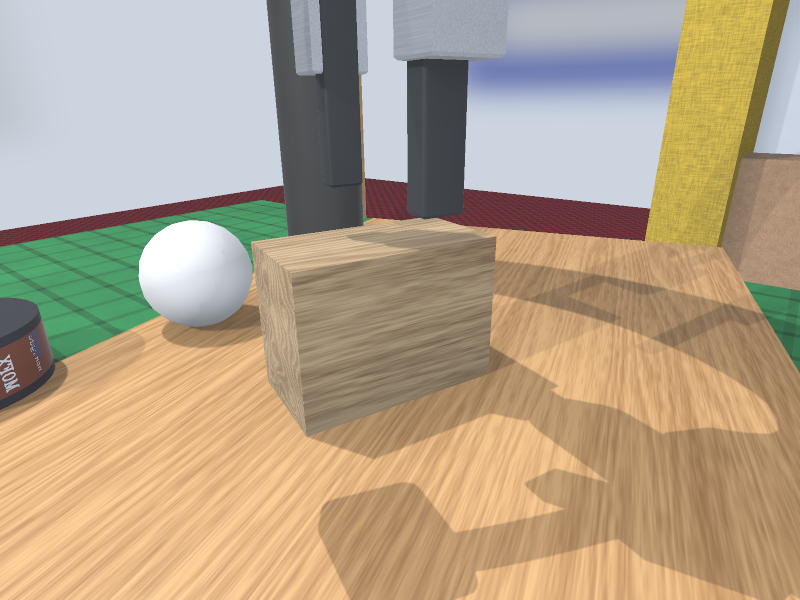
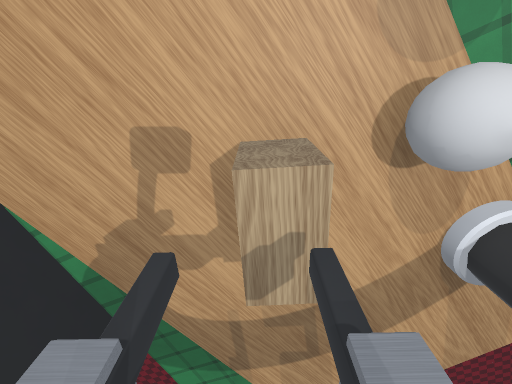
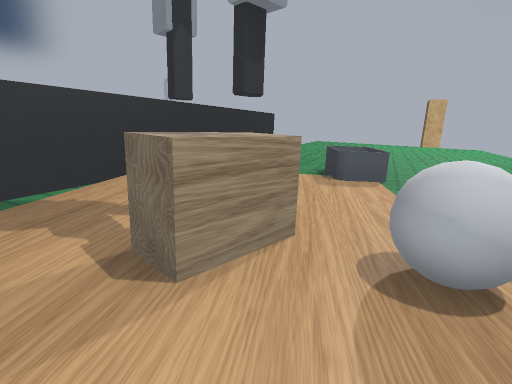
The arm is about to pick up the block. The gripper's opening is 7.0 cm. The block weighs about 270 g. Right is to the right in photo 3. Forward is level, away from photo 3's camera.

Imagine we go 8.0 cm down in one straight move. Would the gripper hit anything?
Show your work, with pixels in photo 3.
Path of the gripper's tip: (209, 98) to (209, 204)
Height above the table: 10.2 cm to 2.1 cm
After 2.5 cm, a finger hits the block at (234, 135).
Answer: Yes
